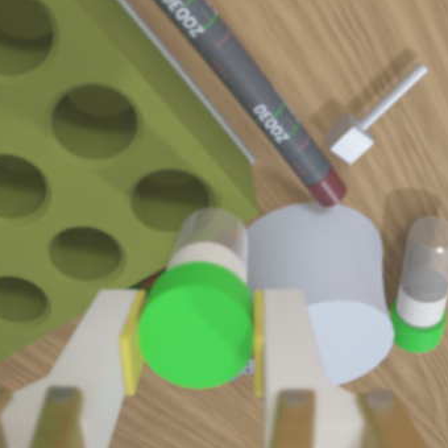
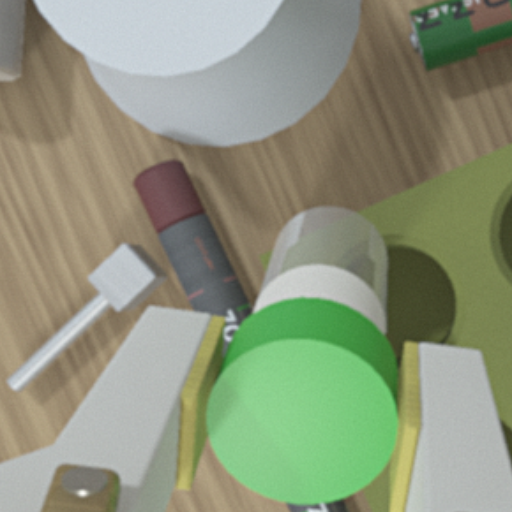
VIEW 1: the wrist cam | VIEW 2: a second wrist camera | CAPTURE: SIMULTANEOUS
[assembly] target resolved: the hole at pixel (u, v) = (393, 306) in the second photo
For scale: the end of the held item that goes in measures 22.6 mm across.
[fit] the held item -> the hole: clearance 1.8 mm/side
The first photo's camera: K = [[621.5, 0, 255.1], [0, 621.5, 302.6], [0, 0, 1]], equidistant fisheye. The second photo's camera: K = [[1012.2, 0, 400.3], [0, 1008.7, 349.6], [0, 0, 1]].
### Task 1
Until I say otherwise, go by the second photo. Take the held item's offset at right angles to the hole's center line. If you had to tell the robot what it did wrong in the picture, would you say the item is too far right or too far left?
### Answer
I'd say it's too far left.

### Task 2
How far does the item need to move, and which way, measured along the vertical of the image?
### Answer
9.8 mm toward the bottom

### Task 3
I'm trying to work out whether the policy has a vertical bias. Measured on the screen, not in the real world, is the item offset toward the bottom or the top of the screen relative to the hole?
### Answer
Top

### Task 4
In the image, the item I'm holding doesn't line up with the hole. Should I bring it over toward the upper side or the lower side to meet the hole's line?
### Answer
lower

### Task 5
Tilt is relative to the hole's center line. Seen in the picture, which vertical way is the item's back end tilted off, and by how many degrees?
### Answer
Down, 22.2°

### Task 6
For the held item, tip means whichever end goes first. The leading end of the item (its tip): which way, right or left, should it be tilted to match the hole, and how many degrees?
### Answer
Right, 2.7°

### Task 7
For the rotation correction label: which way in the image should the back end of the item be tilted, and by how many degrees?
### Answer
Left, 2.7°

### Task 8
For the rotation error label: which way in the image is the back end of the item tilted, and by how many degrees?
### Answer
Right, 2.7°
